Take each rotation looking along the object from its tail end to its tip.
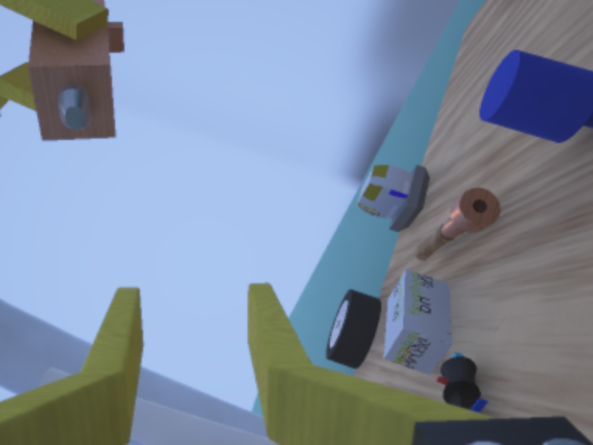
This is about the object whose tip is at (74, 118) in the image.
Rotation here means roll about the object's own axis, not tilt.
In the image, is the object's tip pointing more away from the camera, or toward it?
toward
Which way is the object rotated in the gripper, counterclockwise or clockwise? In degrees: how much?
6° clockwise
